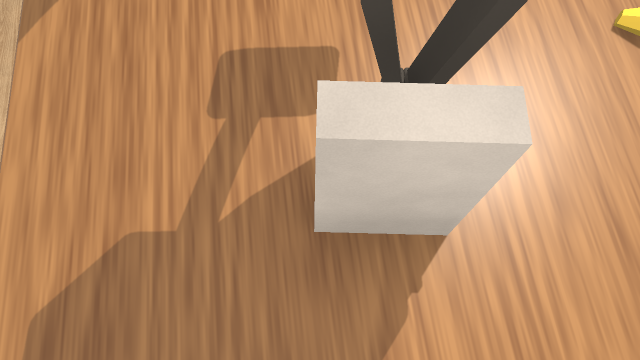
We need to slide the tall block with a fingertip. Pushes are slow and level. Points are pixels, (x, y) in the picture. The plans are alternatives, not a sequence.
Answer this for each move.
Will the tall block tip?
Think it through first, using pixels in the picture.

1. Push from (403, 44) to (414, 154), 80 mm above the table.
Center of mass: (396, 174)
The push is 80 mm up, and the edge of the base is 10 mm past the center of mass.
Tipping takes table friction over about 0.1, and most tables have more.
Answer: Yes

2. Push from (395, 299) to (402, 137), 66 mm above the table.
Center of mass: (396, 174)
The push is 66 mm up, and the edge of the base is 10 mm past the center of mass.
Tipping takes table friction over about 0.2, and most tables have more.
Answer: Yes
